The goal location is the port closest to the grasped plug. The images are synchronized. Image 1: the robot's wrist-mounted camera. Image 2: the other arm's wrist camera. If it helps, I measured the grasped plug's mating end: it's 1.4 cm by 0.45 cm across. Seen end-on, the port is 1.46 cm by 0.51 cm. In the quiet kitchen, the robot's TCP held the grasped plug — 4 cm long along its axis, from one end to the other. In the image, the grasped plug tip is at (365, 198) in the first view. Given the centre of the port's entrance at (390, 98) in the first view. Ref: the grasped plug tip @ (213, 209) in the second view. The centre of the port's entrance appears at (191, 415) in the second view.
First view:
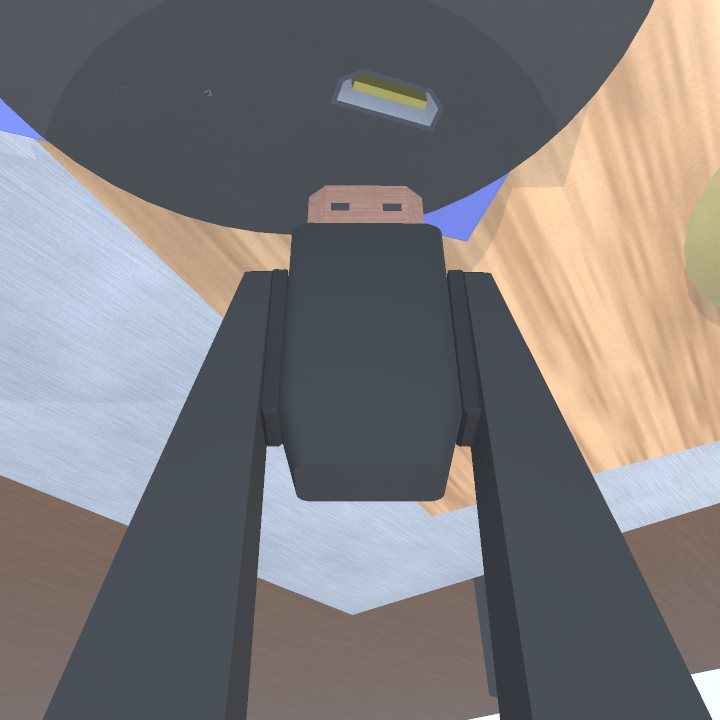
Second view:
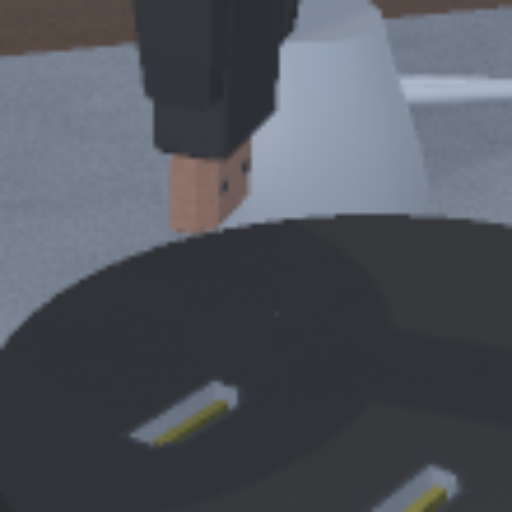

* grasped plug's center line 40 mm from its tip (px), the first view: (371, 482)
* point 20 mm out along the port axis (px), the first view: (400, 188)
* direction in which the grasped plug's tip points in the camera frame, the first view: [-0.01, -0.78, 0.63]
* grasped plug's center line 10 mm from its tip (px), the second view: (216, 122)
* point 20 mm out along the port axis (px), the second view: (191, 250)
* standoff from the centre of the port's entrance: 23 mm
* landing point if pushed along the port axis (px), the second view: (212, 395)
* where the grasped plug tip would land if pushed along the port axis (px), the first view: (358, 94)
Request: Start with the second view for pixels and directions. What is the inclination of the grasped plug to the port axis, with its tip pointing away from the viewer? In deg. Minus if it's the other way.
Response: -1.4
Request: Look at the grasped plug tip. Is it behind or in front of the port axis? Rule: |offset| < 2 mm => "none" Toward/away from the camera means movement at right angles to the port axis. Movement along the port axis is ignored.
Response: behind
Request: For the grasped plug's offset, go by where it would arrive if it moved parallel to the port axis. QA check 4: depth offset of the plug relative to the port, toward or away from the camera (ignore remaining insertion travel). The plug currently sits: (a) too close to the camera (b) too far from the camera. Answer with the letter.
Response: b
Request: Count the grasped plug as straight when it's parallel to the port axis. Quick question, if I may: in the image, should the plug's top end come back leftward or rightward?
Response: It should come back 1.6° leftward.
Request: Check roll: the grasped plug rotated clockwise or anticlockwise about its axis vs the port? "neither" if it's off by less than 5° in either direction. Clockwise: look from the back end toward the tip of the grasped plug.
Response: anticlockwise
